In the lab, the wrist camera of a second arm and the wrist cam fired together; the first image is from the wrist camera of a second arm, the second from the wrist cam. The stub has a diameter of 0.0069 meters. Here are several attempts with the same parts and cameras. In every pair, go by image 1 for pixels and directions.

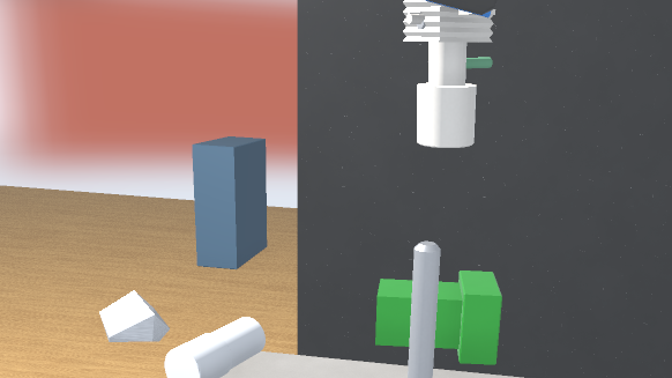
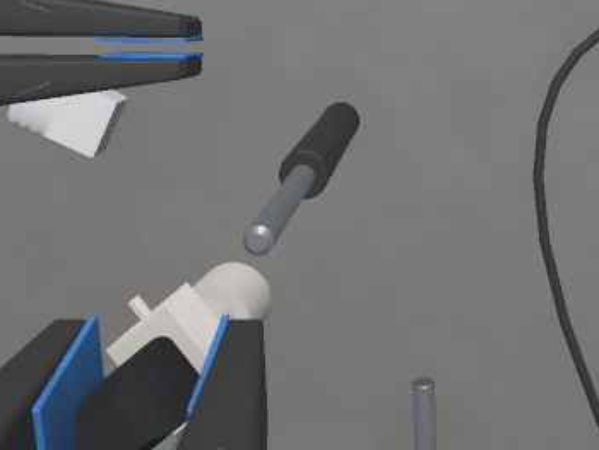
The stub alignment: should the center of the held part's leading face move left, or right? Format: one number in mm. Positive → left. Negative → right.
3.0
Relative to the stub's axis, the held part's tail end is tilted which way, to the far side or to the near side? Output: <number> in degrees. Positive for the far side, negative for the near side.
-4
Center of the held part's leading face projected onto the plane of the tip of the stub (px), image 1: (439, 242)
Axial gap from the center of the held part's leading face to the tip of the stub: 25.9 mm

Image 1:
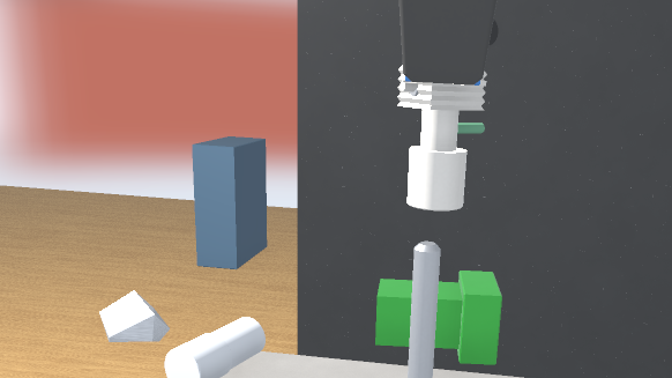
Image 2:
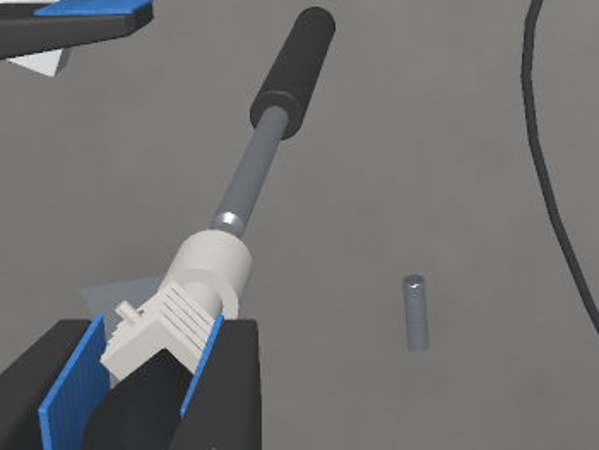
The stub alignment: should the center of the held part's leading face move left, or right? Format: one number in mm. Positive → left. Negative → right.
1.3
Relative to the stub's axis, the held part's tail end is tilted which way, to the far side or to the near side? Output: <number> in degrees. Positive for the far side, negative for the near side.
0
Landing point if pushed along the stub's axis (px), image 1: (432, 243)
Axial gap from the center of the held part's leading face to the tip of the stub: 10.3 mm

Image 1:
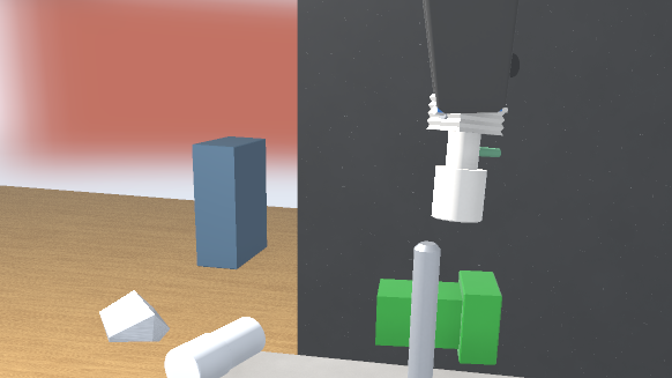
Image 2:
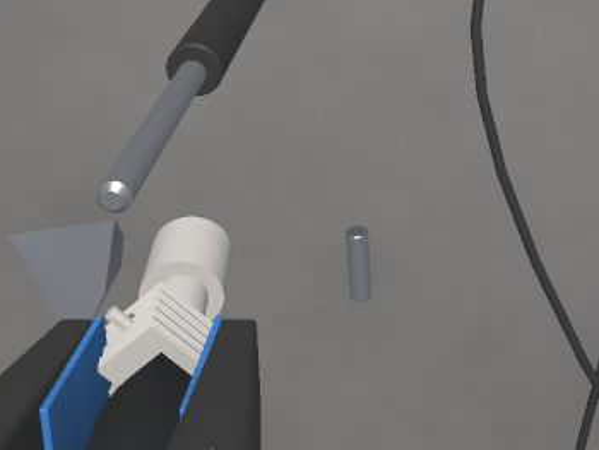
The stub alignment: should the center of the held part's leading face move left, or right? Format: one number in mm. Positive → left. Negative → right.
7.4
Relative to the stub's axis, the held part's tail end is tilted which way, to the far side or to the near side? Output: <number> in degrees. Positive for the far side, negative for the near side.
6
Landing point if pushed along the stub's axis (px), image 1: (455, 230)
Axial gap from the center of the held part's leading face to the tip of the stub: 3.4 mm

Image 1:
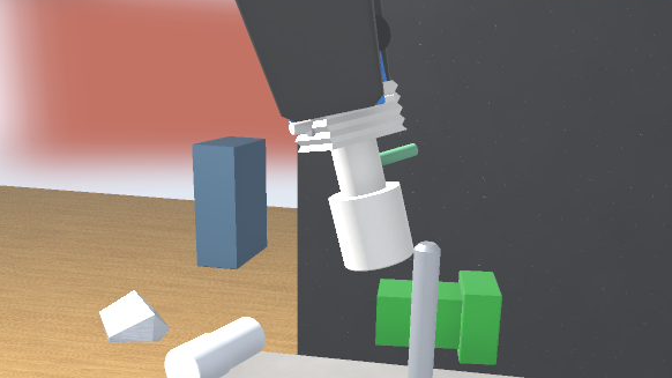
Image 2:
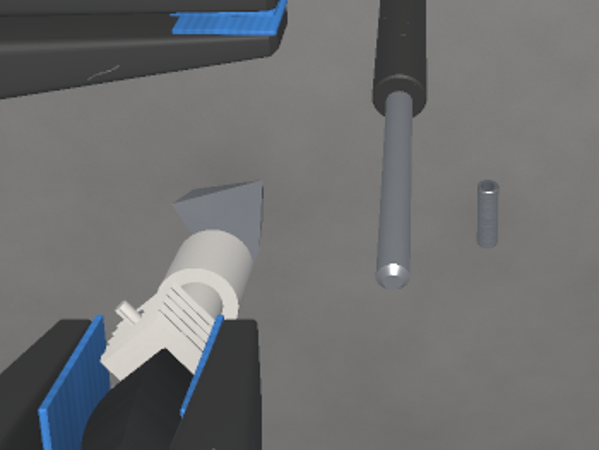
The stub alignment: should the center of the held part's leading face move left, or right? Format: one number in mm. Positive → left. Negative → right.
-10.7
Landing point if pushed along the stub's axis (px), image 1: (378, 285)
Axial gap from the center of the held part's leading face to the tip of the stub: 5.7 mm

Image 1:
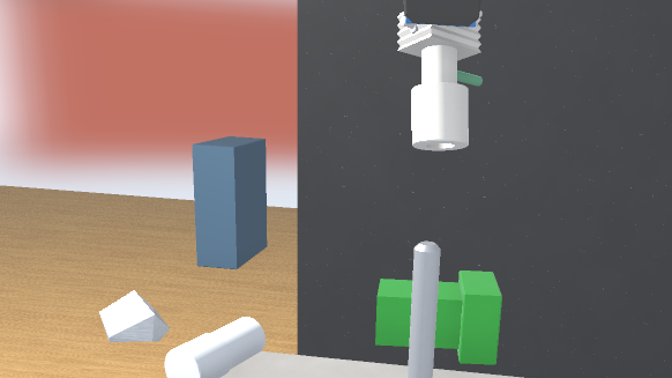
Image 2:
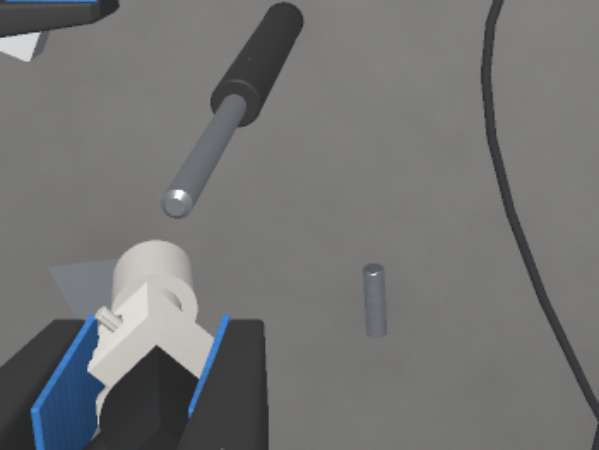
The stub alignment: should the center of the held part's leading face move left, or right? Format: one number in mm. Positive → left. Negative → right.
1.8
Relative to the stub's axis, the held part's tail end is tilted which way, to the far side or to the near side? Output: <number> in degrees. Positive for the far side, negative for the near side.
17
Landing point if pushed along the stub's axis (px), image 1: (434, 241)
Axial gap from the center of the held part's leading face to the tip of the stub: 25.0 mm

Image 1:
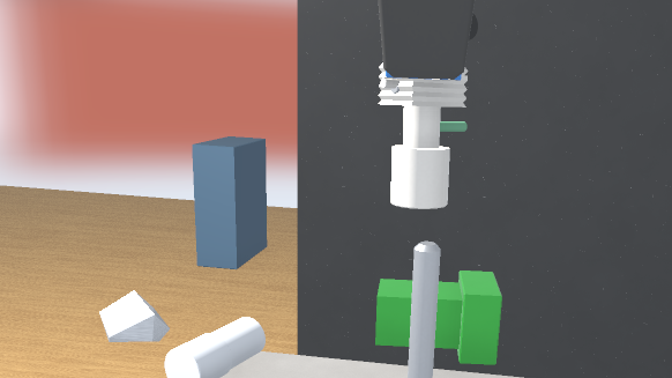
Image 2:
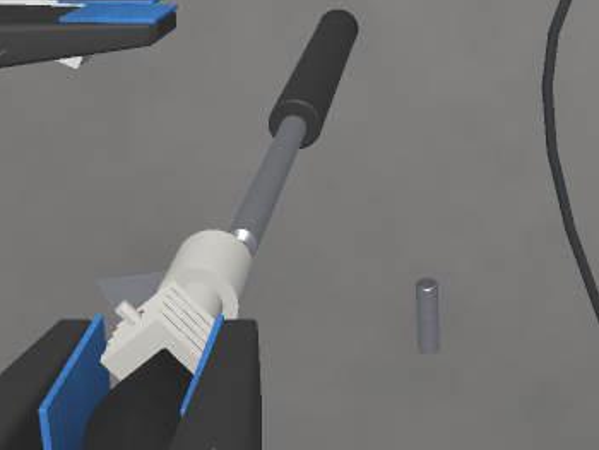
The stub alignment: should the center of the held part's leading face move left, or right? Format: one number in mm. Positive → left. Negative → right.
-2.8
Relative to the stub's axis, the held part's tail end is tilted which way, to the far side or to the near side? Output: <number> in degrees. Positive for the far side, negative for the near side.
2
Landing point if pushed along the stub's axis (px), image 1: (416, 244)
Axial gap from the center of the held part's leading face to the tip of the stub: 10.7 mm
